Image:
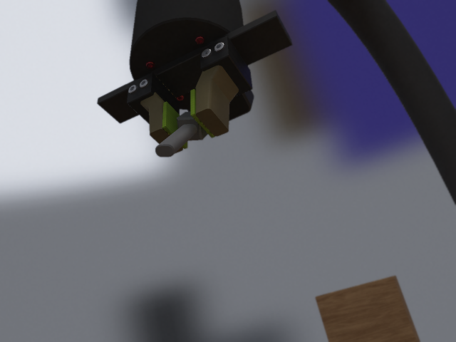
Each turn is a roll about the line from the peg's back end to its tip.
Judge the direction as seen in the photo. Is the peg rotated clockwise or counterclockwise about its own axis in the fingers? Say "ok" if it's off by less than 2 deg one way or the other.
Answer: Clockwise

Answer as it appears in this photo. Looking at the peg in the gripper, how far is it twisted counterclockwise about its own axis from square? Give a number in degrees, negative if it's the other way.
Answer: -18.9

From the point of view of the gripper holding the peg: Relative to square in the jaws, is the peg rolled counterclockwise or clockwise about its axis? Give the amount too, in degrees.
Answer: Counterclockwise, 18.9 deg

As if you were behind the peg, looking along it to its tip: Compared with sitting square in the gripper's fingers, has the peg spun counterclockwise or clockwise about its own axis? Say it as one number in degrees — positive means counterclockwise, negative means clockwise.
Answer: 18.9
